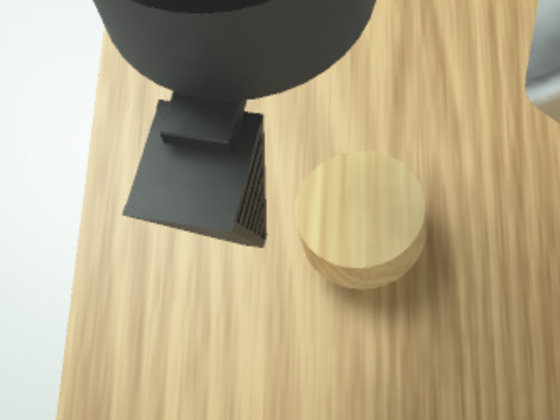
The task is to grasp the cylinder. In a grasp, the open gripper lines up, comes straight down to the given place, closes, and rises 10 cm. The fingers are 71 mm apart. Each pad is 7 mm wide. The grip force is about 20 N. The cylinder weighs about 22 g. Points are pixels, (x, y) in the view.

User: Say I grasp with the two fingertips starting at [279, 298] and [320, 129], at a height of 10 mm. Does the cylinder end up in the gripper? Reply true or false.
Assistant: false
